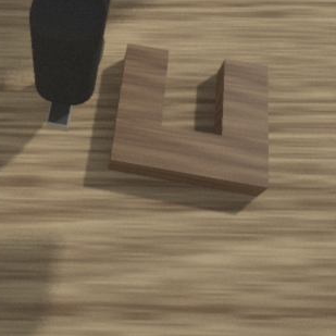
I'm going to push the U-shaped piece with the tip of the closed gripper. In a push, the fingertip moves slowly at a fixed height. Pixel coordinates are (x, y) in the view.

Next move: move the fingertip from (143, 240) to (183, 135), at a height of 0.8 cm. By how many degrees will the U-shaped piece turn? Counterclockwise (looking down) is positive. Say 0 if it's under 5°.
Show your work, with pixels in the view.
In the view, it goes mostly up.
The center of mass is at (188, 123).
The push's line passes through the center of mass.
Pushing up, through the center of mass, slides it with almost no turn.
Answer: 0
